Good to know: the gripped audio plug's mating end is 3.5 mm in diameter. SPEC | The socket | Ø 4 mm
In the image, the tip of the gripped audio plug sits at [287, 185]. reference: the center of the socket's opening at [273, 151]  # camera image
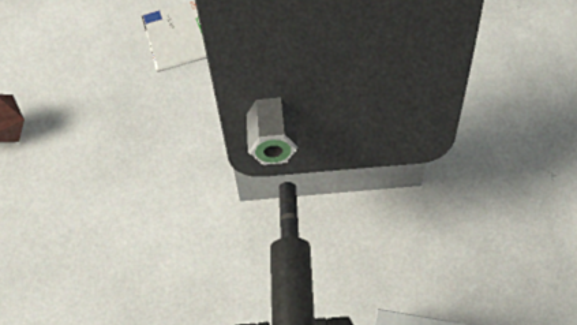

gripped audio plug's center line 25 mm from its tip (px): [292, 301]
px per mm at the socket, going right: 5.0
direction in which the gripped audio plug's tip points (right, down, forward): [0.01, -0.83, 0.55]
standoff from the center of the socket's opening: 7.0 mm
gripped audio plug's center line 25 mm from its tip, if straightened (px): [297, 301]
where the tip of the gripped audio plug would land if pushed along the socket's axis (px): [284, 156]
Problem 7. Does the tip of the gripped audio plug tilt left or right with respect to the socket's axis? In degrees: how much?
right, 1.8°
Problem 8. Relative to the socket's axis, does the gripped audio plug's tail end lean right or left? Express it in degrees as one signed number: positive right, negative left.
-1.8
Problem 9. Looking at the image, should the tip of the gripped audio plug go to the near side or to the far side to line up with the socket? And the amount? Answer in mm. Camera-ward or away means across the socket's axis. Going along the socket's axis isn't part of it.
near side, 2.0 mm
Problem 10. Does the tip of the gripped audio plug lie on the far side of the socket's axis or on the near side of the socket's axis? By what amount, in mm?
far side, 2.0 mm
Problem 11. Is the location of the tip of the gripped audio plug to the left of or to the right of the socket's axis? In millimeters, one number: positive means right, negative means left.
2.2
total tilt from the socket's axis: 1.8°
